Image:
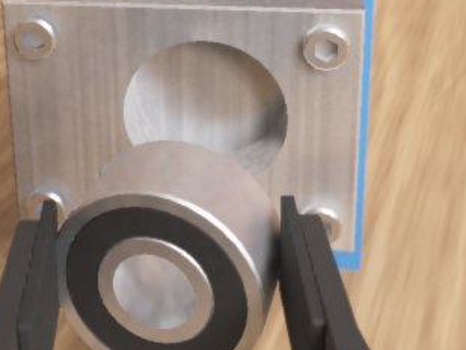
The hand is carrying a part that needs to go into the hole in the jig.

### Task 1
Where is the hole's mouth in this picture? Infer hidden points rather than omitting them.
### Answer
[204, 117]
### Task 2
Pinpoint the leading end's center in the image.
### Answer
[182, 232]
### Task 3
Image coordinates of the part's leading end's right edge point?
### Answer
[282, 266]
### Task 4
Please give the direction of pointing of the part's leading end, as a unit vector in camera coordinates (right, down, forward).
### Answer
[0.31, -0.28, 0.91]
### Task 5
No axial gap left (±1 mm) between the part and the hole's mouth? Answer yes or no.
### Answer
No
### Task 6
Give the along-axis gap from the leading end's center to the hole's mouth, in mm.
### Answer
30.6 mm
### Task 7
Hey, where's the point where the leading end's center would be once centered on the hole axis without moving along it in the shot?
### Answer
[181, 232]
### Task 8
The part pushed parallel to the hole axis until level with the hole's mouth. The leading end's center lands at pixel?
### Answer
[205, 117]
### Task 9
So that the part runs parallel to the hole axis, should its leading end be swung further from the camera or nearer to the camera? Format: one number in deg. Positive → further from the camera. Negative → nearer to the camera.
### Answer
2
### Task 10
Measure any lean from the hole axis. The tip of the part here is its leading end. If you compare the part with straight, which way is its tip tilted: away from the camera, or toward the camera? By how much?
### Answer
Toward the camera, 2 degrees
